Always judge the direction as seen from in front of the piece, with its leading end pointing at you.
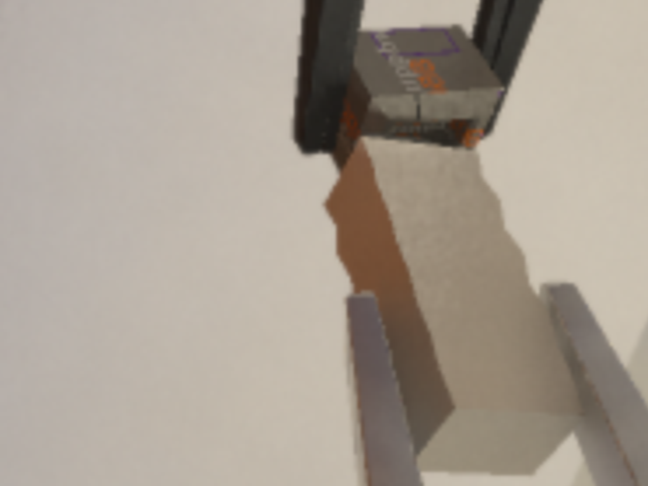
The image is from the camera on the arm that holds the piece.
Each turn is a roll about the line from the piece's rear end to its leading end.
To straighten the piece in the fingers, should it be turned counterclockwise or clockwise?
Clockwise
